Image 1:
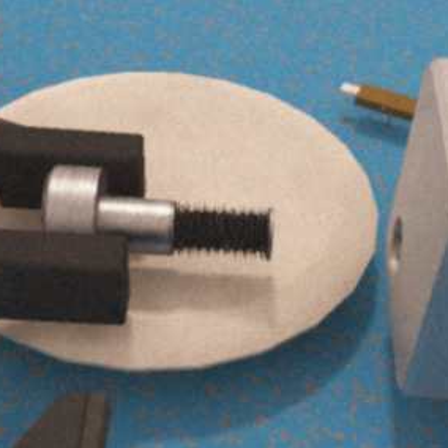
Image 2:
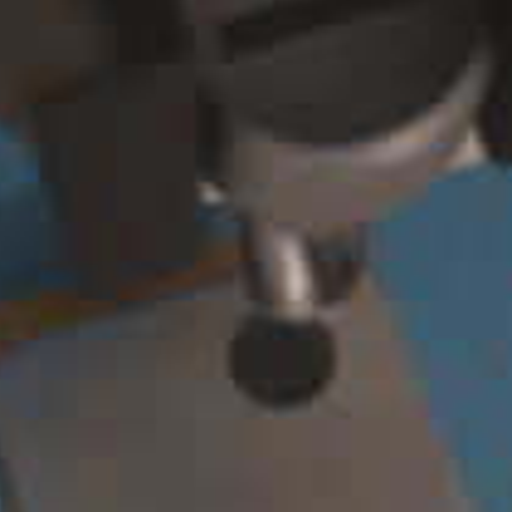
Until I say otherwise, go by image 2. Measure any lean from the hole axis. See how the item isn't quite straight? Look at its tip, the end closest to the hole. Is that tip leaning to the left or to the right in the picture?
Right
